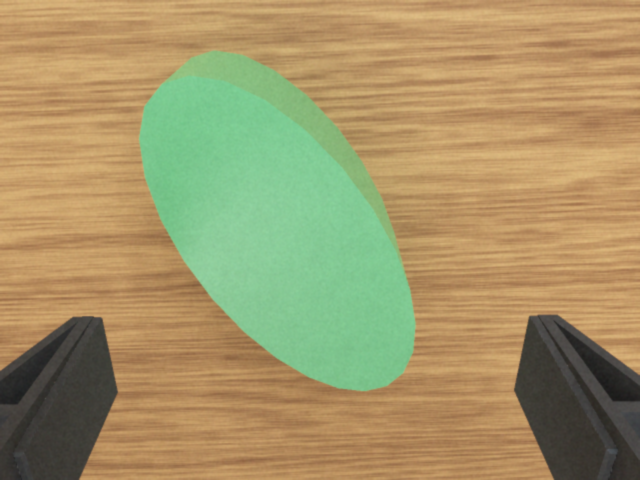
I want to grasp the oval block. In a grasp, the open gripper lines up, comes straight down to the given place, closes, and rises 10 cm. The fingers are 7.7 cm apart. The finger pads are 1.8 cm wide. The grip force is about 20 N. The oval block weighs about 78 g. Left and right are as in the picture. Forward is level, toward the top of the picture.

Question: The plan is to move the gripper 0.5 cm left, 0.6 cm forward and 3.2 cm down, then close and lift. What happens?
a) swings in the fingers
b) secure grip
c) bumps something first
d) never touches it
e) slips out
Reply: b

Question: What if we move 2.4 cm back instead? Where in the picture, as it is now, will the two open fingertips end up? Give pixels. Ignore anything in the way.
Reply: (130, 446) and (501, 444)

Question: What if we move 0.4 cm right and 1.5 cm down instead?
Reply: (150, 309) and (514, 308)

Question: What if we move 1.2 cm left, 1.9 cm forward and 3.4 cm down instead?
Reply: (89, 192) and (431, 191)

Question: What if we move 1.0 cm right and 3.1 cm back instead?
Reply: (184, 469) and (545, 467)
